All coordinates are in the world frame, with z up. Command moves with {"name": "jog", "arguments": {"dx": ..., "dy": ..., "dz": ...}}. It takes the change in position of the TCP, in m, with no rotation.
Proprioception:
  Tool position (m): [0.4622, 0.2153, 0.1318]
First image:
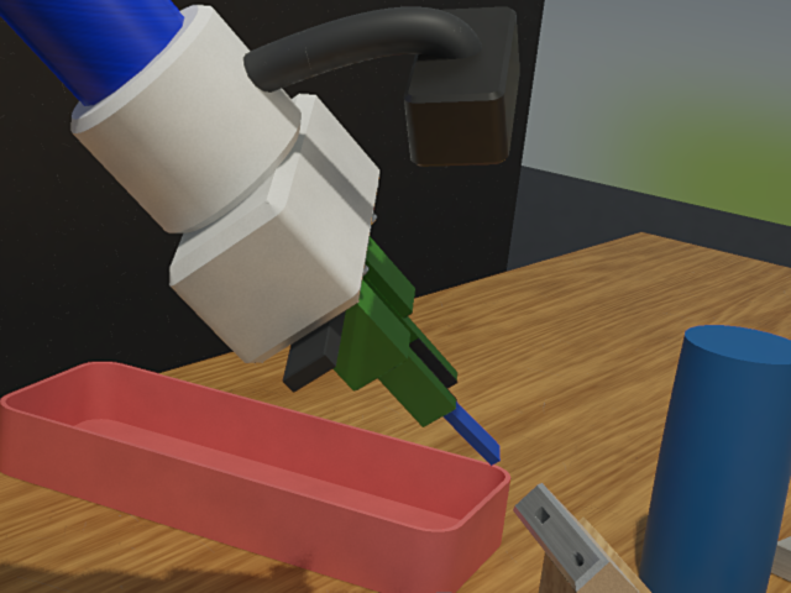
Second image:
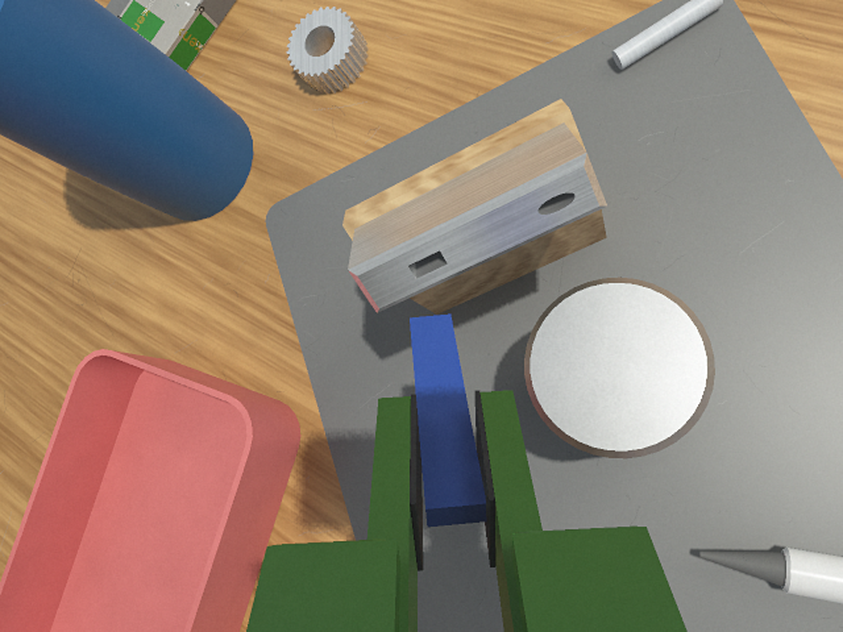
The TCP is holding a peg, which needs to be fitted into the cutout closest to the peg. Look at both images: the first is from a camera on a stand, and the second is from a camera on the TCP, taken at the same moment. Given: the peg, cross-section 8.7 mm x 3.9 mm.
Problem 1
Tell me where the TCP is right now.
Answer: [0.4622, 0.2153, 0.1318]
